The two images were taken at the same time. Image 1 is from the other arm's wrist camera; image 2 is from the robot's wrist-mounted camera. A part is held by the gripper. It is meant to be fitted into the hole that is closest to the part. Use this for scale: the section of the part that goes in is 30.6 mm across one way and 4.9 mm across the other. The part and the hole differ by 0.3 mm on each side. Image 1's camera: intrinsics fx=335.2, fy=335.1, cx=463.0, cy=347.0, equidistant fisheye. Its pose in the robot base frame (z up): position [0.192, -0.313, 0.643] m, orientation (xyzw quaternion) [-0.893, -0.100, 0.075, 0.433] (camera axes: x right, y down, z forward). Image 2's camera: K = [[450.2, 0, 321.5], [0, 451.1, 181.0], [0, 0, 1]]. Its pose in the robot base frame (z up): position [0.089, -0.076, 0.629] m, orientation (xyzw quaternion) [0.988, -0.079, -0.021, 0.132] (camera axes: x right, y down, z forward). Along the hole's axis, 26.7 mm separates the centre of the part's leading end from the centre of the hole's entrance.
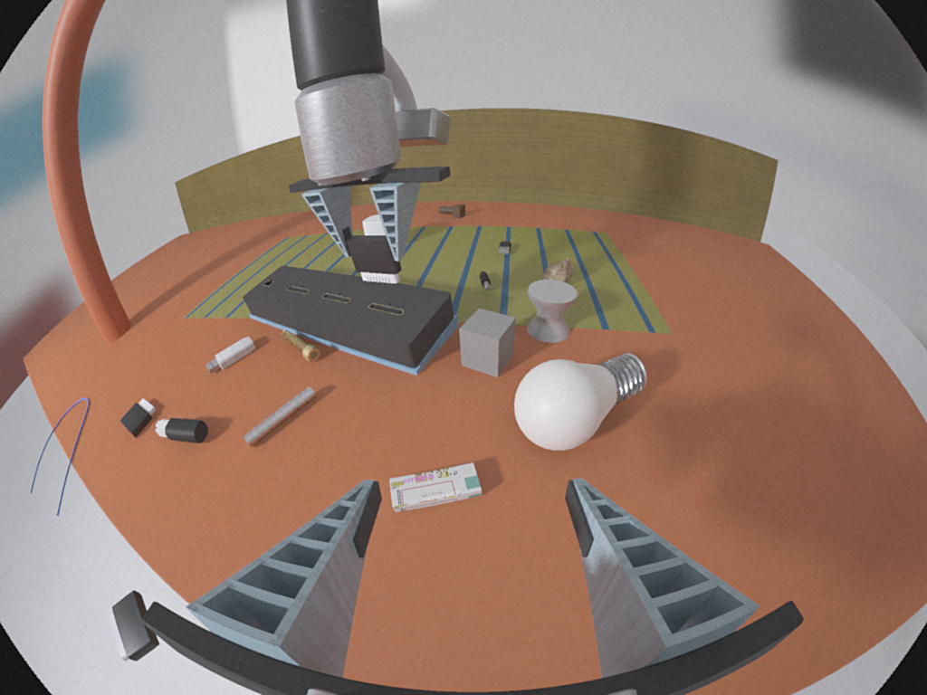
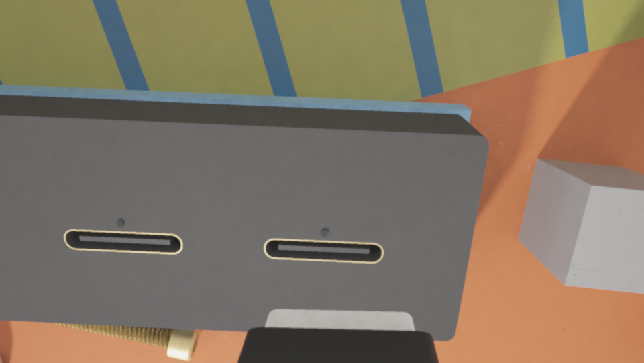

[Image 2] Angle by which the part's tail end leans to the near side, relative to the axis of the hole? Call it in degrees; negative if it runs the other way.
1
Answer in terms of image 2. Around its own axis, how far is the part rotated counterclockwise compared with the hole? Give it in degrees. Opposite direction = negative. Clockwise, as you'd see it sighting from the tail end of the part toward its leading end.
3
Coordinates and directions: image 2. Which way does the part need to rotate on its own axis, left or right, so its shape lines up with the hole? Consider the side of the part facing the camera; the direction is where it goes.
right
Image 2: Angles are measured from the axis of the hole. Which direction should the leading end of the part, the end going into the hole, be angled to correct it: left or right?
left
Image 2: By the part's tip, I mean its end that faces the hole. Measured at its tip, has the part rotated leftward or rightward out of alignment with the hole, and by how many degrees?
Rightward, 2°
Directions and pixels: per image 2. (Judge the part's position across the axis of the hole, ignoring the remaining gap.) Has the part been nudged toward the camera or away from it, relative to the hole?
Away from it
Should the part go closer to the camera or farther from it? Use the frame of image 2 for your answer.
Closer
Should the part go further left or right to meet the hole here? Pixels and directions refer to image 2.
left
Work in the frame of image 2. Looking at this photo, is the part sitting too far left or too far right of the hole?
It's sitting too far right.
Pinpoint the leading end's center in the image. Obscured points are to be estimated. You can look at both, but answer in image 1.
(380, 280)
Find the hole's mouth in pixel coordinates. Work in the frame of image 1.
(385, 309)
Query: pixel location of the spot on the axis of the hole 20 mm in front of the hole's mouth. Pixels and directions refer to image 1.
(379, 286)
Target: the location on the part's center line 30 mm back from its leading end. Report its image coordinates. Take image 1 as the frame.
(369, 241)
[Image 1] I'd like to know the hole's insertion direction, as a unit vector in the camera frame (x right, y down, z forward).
[0.09, 0.72, 0.69]
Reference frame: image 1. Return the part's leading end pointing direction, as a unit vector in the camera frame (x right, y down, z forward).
[0.12, 0.74, 0.66]
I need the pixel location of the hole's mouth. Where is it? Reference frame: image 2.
(323, 250)
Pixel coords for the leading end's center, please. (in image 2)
(339, 319)
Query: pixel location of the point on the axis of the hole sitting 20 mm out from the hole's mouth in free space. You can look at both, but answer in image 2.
(321, 296)
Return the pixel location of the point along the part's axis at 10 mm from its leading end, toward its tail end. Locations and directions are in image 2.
(338, 352)
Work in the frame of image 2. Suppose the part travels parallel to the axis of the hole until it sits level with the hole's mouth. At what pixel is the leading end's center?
(338, 254)
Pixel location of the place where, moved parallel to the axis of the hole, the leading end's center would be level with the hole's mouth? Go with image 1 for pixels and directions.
(389, 310)
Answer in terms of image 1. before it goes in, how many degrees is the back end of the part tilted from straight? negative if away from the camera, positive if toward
-2°
